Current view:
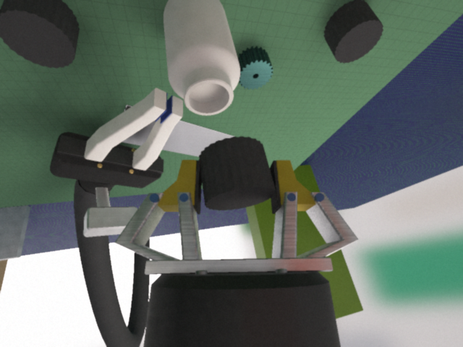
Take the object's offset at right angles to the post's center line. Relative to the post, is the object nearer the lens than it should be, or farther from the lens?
Farther
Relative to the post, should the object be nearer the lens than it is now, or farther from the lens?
Nearer
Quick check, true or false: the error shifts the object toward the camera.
False
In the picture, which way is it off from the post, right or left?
right
